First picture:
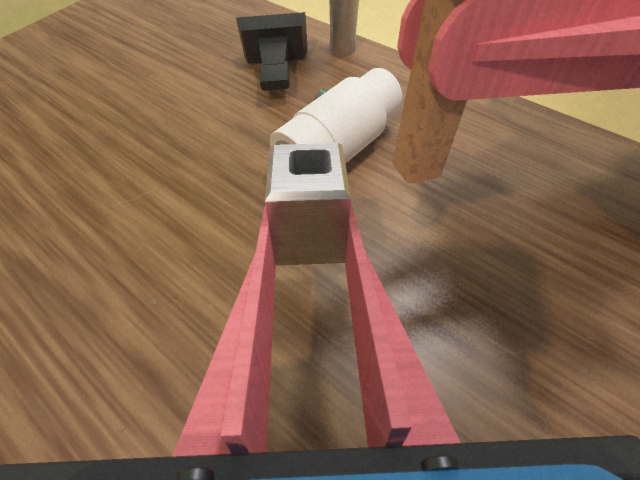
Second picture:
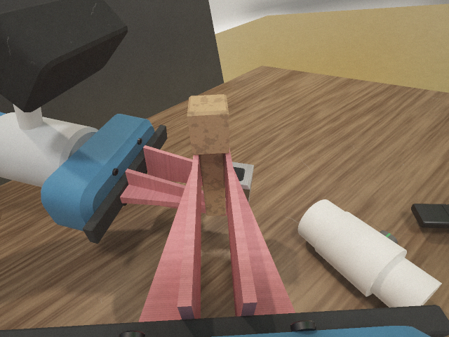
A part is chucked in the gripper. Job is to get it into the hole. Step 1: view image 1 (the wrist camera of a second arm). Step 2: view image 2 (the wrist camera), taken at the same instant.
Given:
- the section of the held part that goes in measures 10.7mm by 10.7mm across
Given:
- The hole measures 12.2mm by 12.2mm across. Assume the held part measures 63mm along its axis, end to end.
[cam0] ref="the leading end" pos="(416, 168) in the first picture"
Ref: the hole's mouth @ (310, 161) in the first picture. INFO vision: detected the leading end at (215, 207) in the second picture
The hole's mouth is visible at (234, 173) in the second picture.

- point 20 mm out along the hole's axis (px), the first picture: (308, 93)
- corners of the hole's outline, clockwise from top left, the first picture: (289, 150), (329, 149), (332, 173), (288, 175)
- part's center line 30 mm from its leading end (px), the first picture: (447, 54)
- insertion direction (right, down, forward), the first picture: [0.01, 0.66, 0.75]
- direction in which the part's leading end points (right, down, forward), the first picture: [0.01, 0.64, 0.77]
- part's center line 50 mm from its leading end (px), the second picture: (209, 131)
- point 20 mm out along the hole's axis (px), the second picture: (236, 148)
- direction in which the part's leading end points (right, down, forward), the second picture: [0.03, 0.74, 0.68]
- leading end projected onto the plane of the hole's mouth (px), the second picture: (215, 208)
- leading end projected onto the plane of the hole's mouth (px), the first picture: (416, 169)
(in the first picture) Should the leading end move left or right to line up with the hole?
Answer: left
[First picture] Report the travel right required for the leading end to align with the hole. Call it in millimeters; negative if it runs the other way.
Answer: -30.3
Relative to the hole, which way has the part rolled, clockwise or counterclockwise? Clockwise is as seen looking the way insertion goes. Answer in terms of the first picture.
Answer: counterclockwise
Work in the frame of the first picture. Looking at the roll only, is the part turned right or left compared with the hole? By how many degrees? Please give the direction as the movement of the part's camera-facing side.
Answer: right, 15°
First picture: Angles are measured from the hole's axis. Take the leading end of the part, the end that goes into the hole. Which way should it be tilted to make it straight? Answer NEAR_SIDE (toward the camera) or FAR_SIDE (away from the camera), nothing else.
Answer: NEAR_SIDE
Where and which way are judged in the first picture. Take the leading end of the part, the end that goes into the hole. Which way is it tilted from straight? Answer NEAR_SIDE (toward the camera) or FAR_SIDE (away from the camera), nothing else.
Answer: FAR_SIDE
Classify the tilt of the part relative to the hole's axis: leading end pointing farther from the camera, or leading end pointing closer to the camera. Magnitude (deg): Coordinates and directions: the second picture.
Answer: 0°
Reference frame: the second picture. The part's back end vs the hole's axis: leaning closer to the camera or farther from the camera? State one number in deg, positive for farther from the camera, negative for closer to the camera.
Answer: 0
